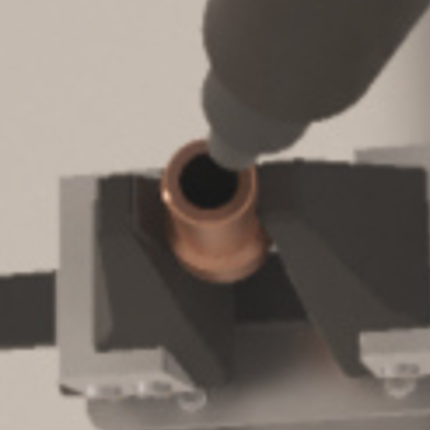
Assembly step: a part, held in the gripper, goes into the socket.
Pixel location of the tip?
(234, 143)
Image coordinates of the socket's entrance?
(209, 180)
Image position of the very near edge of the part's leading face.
(240, 170)
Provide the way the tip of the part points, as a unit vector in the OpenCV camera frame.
[-0.26, 0.22, 0.94]
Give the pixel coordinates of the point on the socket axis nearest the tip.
(203, 160)
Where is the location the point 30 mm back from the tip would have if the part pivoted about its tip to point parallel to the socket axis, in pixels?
(215, 42)
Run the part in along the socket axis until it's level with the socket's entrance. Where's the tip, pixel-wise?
(238, 165)
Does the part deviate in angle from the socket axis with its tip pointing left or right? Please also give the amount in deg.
Left, 13 degrees
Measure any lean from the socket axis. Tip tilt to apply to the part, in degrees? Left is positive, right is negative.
-13°
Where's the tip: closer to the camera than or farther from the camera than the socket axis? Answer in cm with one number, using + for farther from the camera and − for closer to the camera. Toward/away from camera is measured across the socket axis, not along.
0.1
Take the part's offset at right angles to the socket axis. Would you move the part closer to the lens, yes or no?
Yes
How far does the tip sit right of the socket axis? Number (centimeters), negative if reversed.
0.4
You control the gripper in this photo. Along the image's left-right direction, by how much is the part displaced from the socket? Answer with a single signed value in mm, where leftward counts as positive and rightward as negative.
-4 mm
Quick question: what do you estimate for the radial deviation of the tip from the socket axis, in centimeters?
0.4 cm
